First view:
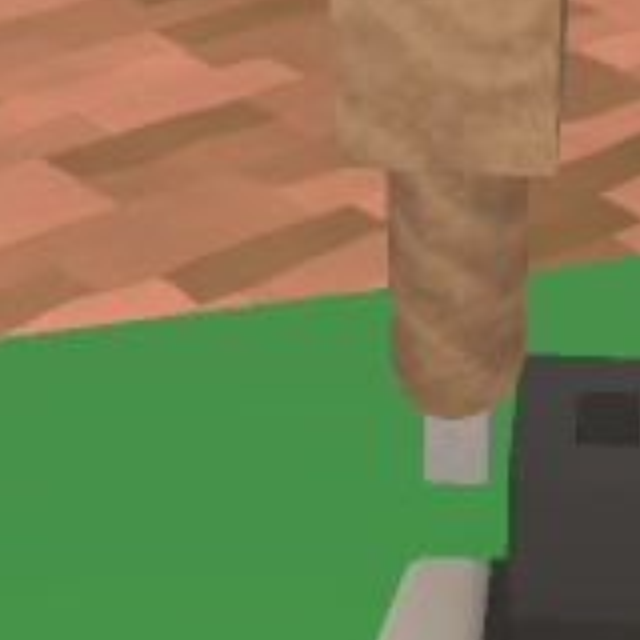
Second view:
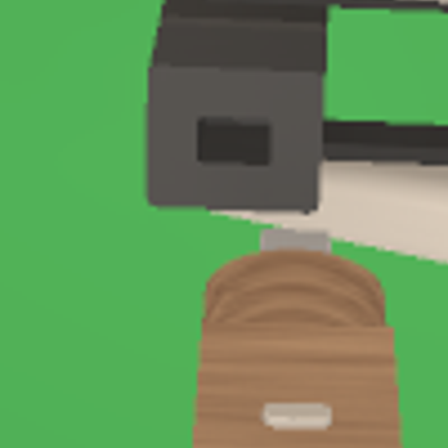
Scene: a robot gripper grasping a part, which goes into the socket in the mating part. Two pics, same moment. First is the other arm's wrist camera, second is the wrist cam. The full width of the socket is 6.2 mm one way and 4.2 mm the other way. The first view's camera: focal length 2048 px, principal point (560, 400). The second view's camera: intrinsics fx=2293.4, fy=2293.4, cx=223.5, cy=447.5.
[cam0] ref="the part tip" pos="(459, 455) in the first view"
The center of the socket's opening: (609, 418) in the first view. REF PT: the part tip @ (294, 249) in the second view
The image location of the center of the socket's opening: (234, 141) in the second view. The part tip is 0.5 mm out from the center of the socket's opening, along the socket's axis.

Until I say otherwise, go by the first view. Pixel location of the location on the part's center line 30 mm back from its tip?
(457, 39)

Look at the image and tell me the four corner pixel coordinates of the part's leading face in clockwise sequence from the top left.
(433, 426), (493, 429), (486, 485), (424, 482)

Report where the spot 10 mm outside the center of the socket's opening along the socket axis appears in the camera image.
(614, 292)

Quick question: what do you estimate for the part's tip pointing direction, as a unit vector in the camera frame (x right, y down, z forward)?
[-0.02, 0.80, 0.60]

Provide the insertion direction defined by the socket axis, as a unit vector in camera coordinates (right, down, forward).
[-0.02, 0.82, 0.57]

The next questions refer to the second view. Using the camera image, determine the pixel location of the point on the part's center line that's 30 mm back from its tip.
(294, 423)

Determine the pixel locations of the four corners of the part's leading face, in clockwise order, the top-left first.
(261, 227), (330, 229), (328, 271), (259, 269)

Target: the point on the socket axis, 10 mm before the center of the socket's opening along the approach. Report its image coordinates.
(228, 190)

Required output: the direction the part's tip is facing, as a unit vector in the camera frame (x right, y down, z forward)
[0.03, -0.51, 0.86]

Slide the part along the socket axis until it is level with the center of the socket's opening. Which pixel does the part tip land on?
(294, 247)

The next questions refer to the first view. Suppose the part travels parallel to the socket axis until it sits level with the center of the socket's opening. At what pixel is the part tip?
(459, 461)

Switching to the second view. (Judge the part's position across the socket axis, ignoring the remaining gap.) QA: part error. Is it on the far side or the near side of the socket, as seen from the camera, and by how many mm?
Far side, 9.4 mm

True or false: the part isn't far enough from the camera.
False
